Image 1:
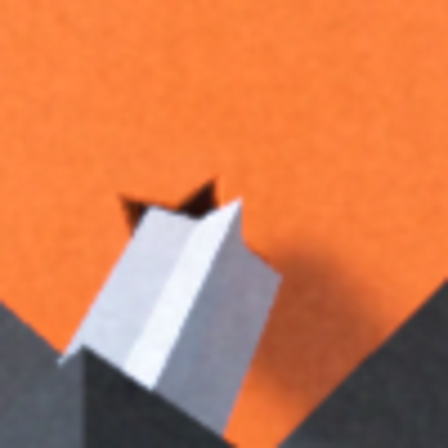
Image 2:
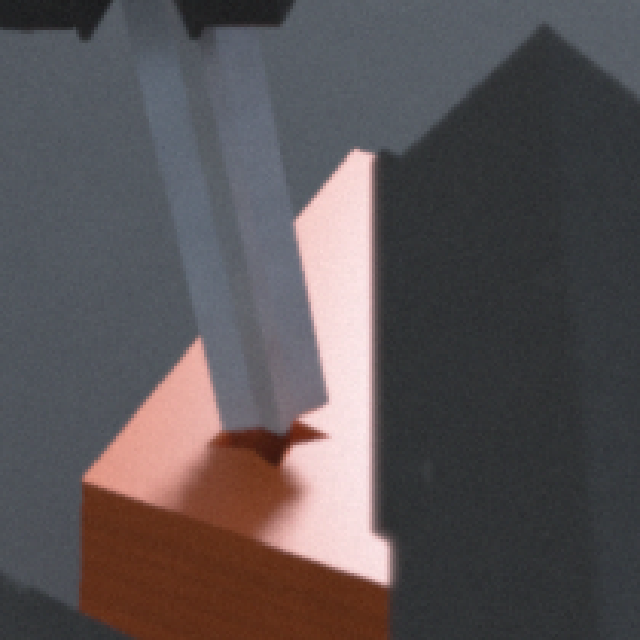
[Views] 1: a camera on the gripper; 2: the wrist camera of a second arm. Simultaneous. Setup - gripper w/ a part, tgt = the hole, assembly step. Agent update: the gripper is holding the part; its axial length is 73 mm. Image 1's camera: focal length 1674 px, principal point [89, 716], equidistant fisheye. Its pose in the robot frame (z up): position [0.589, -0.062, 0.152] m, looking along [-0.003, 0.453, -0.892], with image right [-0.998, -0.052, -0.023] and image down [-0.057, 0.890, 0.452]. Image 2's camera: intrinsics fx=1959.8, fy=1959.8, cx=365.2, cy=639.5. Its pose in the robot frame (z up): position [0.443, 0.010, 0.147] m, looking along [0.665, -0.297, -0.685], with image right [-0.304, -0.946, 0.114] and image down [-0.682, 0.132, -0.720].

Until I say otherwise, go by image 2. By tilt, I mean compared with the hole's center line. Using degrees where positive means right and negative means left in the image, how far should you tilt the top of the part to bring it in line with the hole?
16°

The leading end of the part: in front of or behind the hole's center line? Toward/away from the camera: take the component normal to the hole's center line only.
in front

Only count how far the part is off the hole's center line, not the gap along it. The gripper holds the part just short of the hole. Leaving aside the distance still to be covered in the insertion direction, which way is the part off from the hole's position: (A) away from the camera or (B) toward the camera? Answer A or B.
B

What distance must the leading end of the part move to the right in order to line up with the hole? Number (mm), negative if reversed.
-1

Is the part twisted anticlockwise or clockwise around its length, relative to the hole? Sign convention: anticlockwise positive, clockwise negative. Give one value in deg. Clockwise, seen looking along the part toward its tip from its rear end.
-2

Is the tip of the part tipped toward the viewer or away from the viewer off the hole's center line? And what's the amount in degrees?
toward, 7°

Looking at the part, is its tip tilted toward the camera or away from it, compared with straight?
toward
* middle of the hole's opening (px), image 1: [183, 251]
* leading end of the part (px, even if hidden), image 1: [207, 257]
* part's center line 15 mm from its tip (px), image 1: [164, 347]
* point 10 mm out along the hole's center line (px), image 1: [188, 280]
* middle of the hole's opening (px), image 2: [264, 428]
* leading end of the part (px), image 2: [274, 415]
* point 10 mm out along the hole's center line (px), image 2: [273, 342]
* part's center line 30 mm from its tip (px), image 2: [208, 111]
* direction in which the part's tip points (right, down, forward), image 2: [0.16, 0.80, 0.58]
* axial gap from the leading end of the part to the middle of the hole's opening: 3 mm
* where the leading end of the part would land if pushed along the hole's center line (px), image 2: [272, 438]
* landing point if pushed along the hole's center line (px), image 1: [206, 249]

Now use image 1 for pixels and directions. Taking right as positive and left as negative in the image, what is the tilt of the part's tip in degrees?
13°
